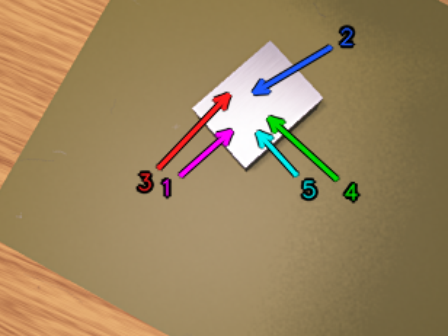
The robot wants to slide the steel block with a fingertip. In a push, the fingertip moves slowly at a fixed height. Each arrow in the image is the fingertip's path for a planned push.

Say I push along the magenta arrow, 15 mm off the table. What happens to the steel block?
It slides along with almost no turn.
